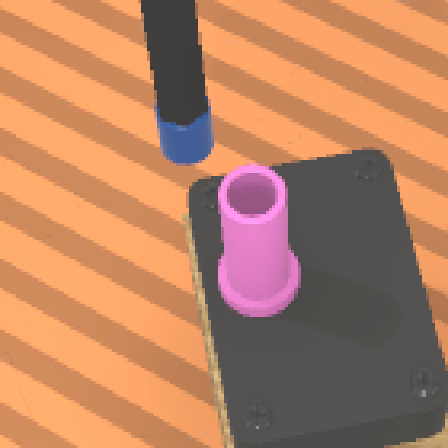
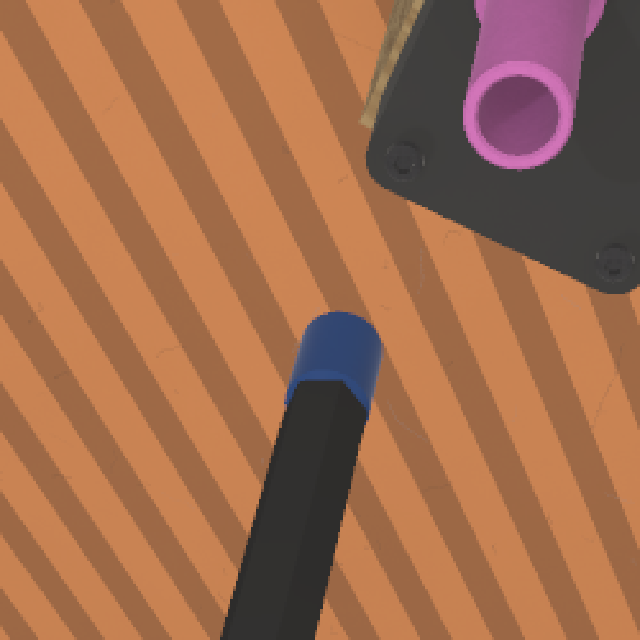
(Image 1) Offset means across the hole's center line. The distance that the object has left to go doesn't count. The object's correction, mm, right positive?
10.4 mm

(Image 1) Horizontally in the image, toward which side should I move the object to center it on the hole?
The right.

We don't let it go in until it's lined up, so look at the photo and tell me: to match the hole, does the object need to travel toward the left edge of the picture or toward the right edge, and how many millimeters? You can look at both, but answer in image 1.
Toward the right edge, 10.4 mm

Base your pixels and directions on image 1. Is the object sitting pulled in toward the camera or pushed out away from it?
Pulled in toward the camera, 12.4 mm.

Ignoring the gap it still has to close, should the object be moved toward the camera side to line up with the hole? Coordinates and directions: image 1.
No

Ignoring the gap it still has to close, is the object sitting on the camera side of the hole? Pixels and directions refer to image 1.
Yes
